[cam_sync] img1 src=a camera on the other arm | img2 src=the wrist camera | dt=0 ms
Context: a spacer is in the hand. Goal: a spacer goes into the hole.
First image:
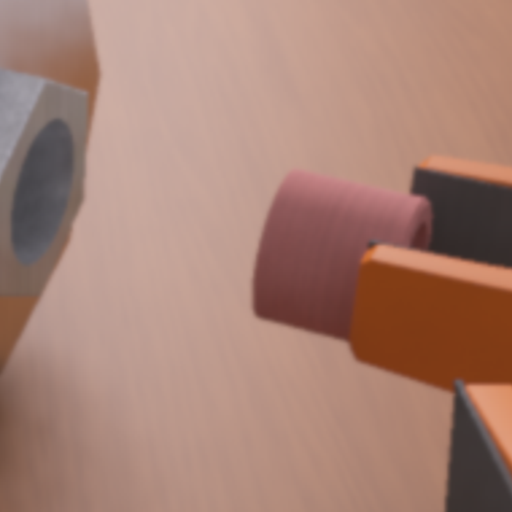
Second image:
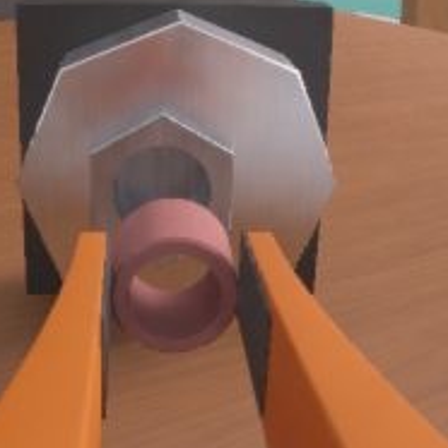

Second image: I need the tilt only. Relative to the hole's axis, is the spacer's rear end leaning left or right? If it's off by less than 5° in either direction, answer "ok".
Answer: ok

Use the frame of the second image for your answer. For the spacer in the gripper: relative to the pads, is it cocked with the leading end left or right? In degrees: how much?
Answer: 0°

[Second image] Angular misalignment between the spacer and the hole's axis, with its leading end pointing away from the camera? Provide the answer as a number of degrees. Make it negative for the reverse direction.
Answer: 0
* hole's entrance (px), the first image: (43, 192)
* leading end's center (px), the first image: (278, 244)
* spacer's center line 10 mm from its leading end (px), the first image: (338, 259)
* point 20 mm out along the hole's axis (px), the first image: (155, 220)
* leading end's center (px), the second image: (170, 253)
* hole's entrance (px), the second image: (161, 192)
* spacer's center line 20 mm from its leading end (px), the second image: (174, 295)
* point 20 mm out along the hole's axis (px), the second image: (164, 221)
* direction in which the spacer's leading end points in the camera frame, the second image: [0.02, -0.35, 0.93]
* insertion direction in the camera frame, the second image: [0.01, -0.36, 0.93]
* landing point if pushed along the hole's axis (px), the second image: (164, 189)
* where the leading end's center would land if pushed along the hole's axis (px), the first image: (44, 186)

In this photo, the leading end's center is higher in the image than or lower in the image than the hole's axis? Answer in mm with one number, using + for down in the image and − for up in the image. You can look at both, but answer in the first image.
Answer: -1.0

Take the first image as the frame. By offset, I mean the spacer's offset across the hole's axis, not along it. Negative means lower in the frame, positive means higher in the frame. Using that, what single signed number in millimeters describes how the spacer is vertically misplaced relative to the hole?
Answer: +1.0 mm
